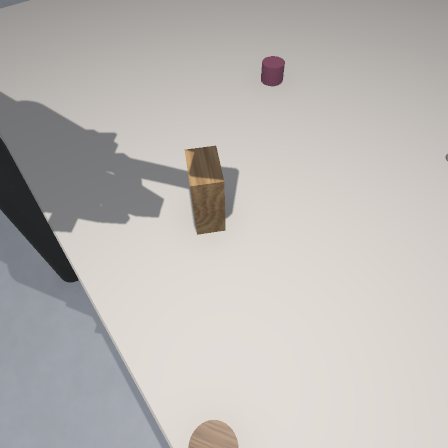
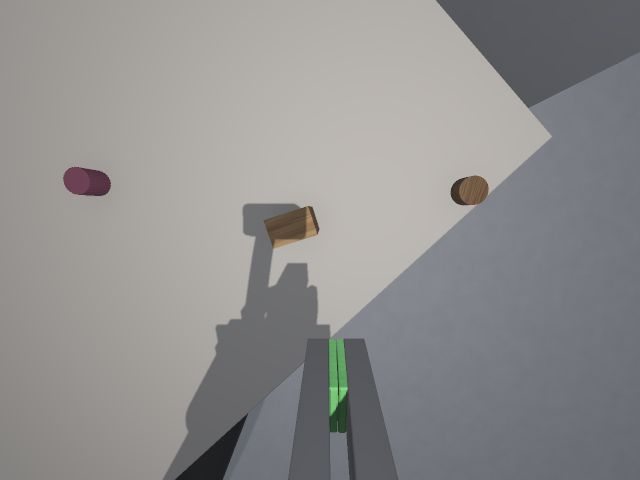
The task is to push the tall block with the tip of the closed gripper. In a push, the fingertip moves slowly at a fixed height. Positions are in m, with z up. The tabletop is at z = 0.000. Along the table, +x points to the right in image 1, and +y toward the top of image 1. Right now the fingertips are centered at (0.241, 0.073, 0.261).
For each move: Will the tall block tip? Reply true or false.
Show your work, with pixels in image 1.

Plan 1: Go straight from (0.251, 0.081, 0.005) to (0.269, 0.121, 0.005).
Center of mass: (206, 192)
Path: (181, 233) to (198, 205)
The push is 0.005 m up, and the edge of the base is 0.019 m past the center of mass.
Tipping takes table friction over about 3.8, and most tables have less.
Answer: false
